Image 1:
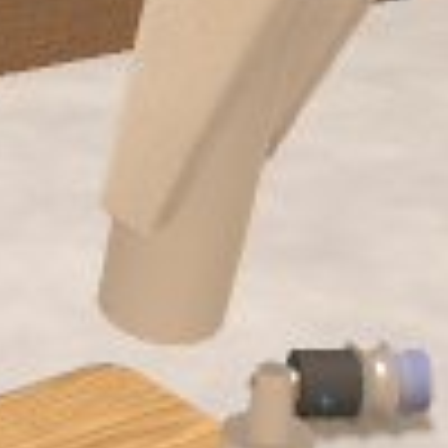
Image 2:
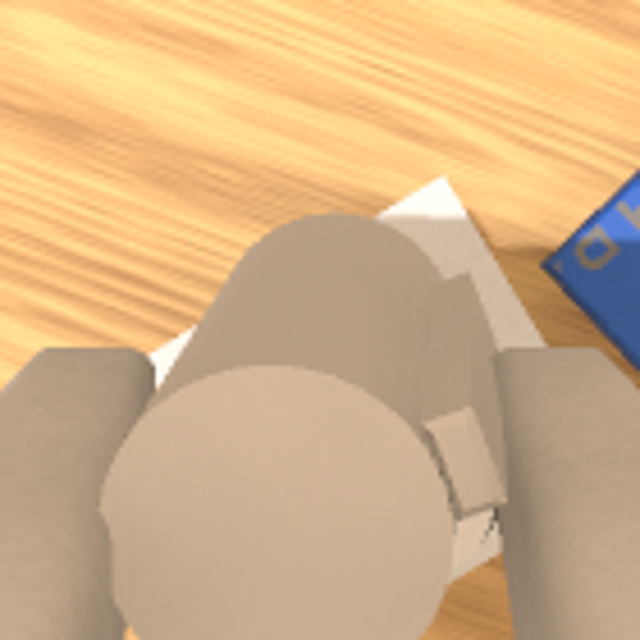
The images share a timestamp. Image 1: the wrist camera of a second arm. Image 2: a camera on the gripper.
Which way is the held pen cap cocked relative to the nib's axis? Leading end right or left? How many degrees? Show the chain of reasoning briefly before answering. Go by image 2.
Leading end at (336, 332)
30 mm back along its center line: (299, 456)
If it were straight, that would be at (341, 354)
The difference has a component of 41.9 px left
At about 19.43 px/mm, that's 41.9 / 19.43 = 2.2 mm
Its back end leans asin(2.2 / 30) = 4° that way, so its leading end points right
=> 4° right
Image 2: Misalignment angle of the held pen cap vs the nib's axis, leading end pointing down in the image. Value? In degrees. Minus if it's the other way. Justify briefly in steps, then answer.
Leading end at (336, 332)
30 mm back along its center line: (299, 456)
If it were straight, that would be at (341, 354)
The difference has a component of 102.1 px down in the image
At about 19.38 px/mm, that's 102.1 / 19.38 = 5.3 mm
Its back end leans asin(5.3 / 30) = 10° that way, so its leading end points up in the image
=> -10
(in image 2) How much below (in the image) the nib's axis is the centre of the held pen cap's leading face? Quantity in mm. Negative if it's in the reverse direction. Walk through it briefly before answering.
Leading end at (336, 332), nib at (422, 516)
Gap along the axis ≈ 7.1 mm
Pushed straight on, it lands at (335, 328)
Its miss has a component of 188.1 px up in the image
Scale that way ≈ 14.14 px/mm
Offset = 188.1 / 14.14 = 13.3 mm
=> -13.3
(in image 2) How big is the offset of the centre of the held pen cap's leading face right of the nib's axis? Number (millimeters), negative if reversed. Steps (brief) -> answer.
Leading end at (336, 332), nib at (422, 516)
Gap along the axis ≈ 7.1 mm
Pushed straight on, it lands at (335, 328)
Its miss has a component of 87.3 px left
Scale that way ≈ 14.19 px/mm
Offset = 87.3 / 14.19 = 6.2 mm
=> -6.2
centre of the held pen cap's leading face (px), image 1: (160, 308)
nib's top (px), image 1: (274, 368)
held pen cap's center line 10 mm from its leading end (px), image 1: (175, 241)
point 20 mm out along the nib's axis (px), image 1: (289, 221)
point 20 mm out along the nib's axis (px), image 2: (439, 559)
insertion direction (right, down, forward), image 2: [0.00, -0.06, 1.00]
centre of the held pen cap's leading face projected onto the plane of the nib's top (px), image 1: (157, 358)
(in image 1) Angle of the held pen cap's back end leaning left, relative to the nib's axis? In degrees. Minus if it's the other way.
-7
